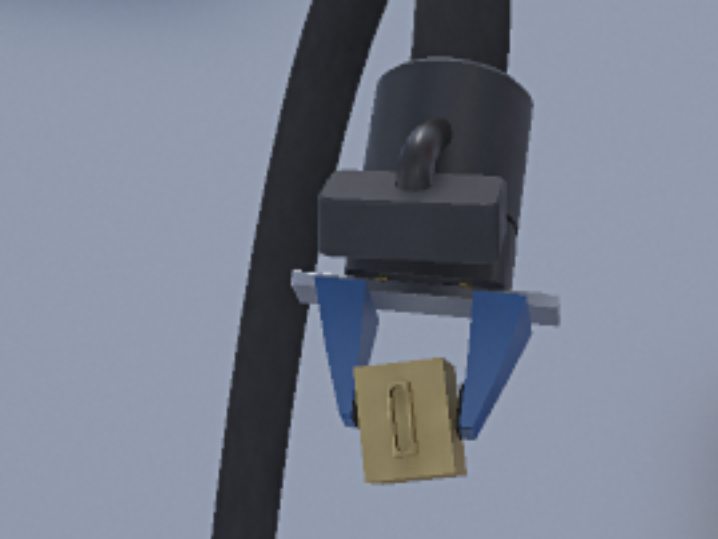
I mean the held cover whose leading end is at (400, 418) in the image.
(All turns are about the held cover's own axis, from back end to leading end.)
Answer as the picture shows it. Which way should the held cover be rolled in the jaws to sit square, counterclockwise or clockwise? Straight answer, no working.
Clockwise
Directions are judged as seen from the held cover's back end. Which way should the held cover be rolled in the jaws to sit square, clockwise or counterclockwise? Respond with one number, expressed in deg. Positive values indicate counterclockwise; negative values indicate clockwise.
12.2
